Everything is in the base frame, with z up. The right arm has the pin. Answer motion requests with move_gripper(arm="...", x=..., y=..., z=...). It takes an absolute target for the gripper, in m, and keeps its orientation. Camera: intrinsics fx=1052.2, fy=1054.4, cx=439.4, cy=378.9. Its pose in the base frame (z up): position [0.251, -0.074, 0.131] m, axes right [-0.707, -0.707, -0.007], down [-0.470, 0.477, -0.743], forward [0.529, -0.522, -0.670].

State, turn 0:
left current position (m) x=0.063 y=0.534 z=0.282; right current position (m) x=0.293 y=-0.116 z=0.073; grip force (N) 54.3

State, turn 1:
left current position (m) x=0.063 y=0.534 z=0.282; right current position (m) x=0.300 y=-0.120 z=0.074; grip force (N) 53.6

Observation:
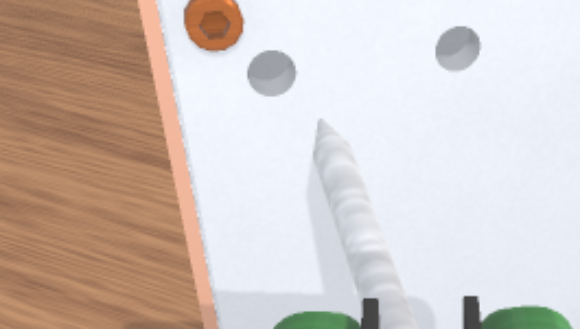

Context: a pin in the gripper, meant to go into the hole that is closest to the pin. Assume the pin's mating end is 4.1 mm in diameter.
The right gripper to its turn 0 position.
move_gripper(arm="right", x=0.293, y=-0.116, z=0.073)
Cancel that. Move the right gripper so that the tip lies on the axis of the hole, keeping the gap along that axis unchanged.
move_gripper(arm="right", x=0.302, y=-0.117, z=0.074)
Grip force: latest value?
53.6 N
